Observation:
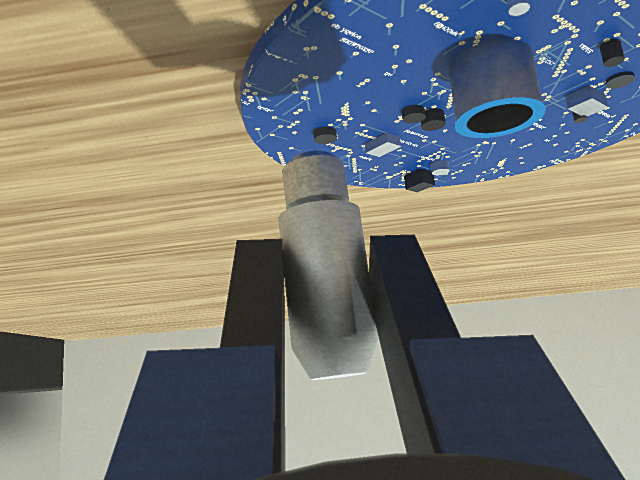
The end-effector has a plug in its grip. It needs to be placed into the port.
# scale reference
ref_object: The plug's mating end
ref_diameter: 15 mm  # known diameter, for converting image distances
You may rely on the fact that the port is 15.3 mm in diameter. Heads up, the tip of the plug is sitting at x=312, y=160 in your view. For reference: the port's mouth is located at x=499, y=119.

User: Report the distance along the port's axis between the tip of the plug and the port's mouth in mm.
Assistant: 5 mm
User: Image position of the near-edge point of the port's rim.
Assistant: x=502, y=104
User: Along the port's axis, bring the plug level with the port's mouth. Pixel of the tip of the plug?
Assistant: x=310, y=139
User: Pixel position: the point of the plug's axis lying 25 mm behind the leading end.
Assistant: x=324, y=260
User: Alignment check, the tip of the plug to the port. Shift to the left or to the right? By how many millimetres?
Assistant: right, 45 mm
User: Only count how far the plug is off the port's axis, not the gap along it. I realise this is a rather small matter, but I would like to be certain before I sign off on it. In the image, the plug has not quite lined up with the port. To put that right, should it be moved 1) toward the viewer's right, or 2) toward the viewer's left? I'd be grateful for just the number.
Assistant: 1
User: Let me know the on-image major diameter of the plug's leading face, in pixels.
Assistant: 43 px
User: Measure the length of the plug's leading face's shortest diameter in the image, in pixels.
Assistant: 18 px
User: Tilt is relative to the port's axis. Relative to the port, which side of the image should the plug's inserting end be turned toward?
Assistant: Right
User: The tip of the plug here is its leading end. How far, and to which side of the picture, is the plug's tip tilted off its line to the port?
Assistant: 3° to the left
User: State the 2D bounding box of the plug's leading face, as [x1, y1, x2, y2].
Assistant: [290, 150, 333, 168]
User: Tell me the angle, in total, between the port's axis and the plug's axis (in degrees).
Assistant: 3 degrees
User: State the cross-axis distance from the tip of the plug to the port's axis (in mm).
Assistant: 45 mm
